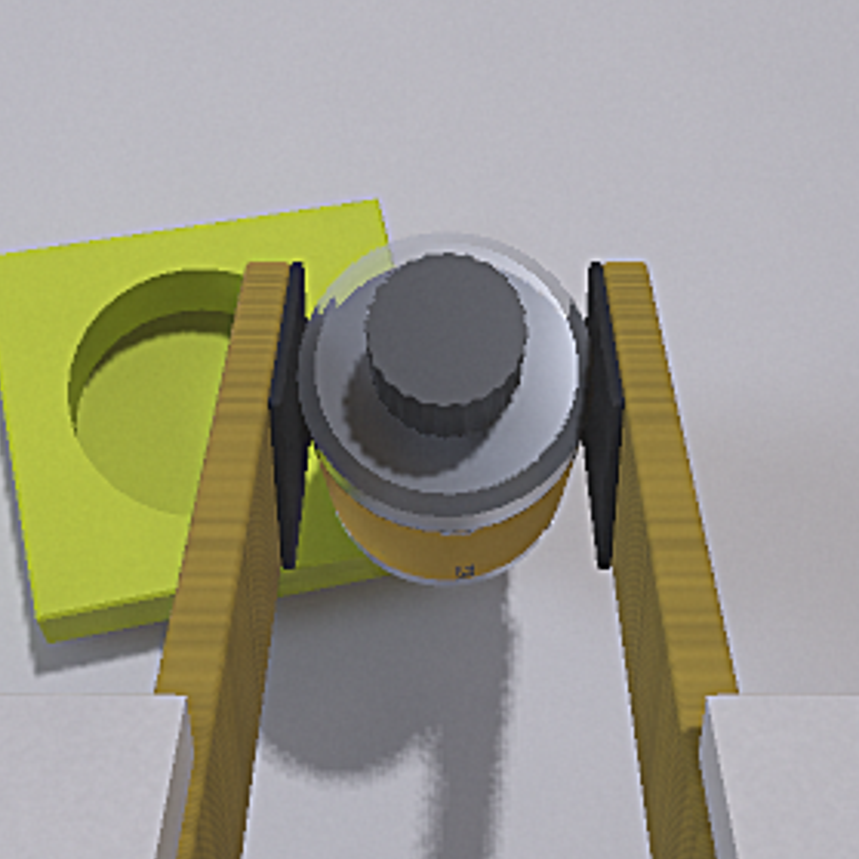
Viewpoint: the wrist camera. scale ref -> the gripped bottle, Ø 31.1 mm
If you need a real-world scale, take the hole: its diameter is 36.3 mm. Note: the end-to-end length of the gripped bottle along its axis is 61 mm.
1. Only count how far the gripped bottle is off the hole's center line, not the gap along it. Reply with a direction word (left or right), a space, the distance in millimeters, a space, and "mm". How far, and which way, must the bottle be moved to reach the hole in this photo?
left 35 mm

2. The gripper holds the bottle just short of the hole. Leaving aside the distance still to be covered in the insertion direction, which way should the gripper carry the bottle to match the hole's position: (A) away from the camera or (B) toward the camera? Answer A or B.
A

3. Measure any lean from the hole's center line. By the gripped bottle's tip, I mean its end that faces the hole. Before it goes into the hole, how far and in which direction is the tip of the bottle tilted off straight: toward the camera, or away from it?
5° away from the camera

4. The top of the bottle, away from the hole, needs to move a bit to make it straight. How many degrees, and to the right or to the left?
8° to the right

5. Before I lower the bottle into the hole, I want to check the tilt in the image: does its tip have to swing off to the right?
No

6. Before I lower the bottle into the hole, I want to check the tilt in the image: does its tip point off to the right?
Yes
